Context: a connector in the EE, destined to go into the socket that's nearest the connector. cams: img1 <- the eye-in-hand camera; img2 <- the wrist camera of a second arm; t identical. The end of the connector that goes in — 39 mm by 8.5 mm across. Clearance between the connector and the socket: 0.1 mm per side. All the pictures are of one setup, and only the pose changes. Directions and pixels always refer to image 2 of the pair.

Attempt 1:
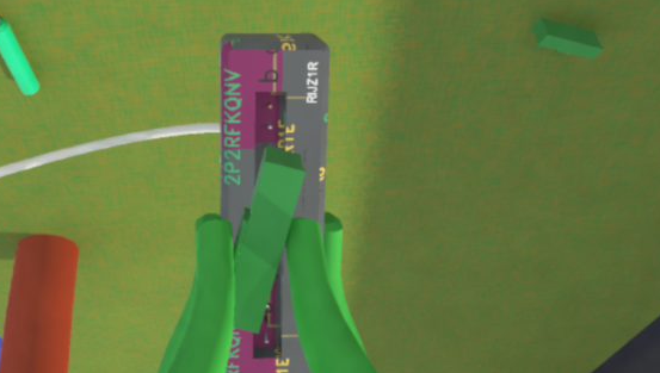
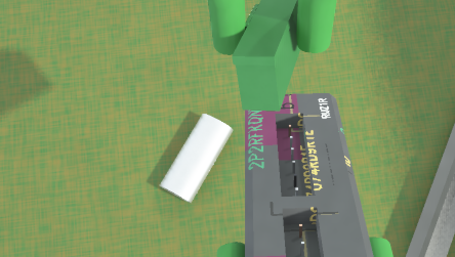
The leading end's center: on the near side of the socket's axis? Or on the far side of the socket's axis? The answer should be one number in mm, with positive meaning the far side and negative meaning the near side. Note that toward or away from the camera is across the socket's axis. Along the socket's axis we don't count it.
-7
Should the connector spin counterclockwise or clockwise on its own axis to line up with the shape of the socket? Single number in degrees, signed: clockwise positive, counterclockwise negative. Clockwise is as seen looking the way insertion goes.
-14
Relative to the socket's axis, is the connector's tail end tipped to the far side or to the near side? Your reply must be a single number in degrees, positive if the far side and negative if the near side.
-1
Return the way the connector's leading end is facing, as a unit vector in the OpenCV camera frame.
[0.08, 0.80, 0.59]

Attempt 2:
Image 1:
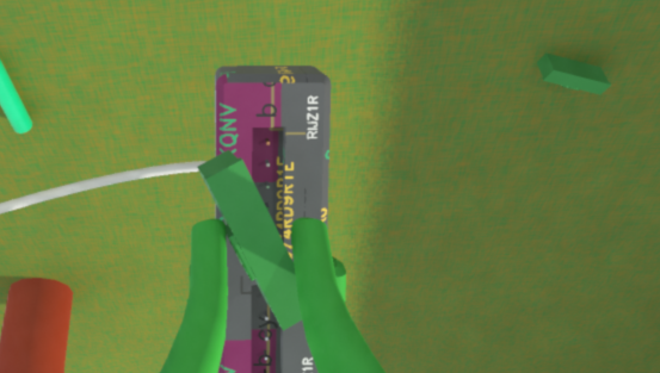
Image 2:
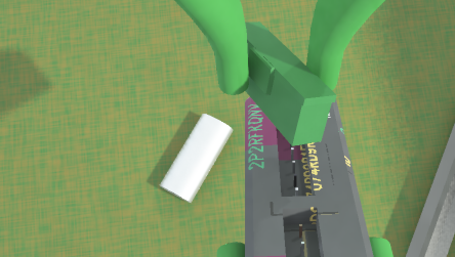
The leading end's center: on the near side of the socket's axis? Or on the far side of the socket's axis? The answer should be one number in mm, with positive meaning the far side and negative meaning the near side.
-2
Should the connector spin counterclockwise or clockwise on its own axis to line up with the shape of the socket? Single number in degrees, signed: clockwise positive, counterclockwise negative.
26
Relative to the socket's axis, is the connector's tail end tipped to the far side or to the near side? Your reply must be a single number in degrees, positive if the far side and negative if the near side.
2
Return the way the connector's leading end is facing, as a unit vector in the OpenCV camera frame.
[-0.19, 0.82, 0.54]

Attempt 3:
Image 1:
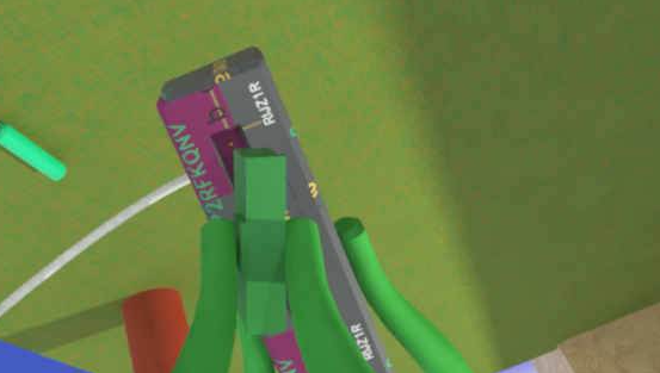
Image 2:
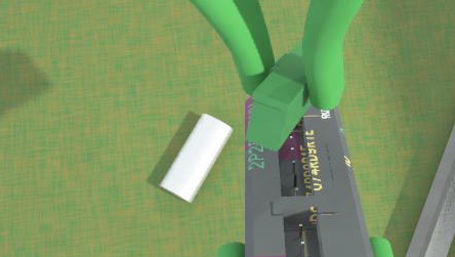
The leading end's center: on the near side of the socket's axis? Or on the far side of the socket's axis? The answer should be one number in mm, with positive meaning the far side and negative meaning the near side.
-2
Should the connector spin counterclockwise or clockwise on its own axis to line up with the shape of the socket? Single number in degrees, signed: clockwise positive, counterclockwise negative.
-23
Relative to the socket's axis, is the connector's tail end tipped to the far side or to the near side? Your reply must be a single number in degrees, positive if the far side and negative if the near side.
3
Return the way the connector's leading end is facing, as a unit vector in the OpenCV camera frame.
[-0.20, 0.82, 0.53]
